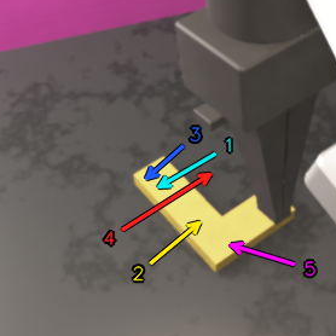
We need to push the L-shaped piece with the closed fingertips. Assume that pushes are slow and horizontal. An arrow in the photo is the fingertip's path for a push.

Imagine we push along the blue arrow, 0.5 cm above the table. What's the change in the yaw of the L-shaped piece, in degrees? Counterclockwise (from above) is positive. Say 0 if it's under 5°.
20
